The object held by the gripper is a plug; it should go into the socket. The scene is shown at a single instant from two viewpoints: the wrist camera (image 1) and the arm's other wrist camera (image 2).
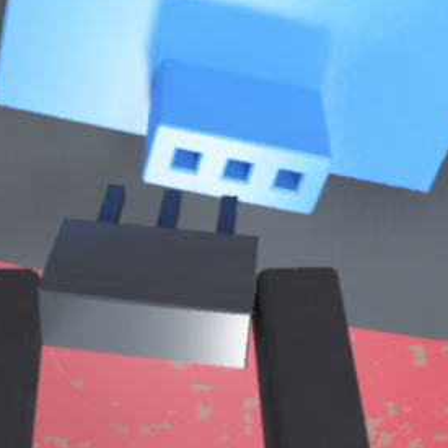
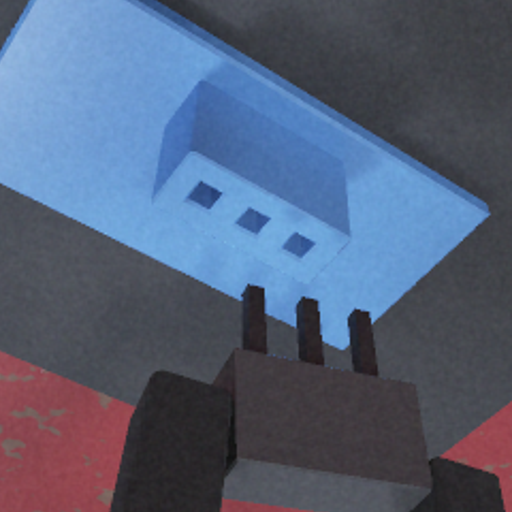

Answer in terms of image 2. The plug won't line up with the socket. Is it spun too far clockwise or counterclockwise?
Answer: It's spun 12° too far counterclockwise.

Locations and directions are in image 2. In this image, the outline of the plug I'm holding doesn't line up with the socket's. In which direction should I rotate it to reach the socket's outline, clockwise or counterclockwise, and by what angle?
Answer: Clockwise, 12°.

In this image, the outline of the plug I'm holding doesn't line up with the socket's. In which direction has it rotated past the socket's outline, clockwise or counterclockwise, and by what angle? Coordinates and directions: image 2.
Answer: Counterclockwise, 12°.

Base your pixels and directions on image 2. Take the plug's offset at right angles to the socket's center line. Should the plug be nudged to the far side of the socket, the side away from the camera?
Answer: No

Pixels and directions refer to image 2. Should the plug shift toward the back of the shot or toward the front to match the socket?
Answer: Toward the front

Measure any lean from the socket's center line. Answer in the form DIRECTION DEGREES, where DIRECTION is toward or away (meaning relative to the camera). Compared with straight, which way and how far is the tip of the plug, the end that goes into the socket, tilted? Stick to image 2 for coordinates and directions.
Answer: toward 7

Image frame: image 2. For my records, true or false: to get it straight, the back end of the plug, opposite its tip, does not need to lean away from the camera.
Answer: True

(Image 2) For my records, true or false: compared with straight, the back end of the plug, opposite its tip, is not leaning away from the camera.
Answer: False

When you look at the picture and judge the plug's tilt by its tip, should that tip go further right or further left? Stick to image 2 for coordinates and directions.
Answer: The tip should go further right.

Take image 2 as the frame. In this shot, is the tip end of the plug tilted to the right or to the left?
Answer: It's tilted to the left.

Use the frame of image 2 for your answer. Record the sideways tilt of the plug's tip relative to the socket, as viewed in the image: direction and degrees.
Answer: Left, 3°

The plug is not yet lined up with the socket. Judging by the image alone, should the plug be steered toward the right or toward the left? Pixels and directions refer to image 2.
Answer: Toward the left
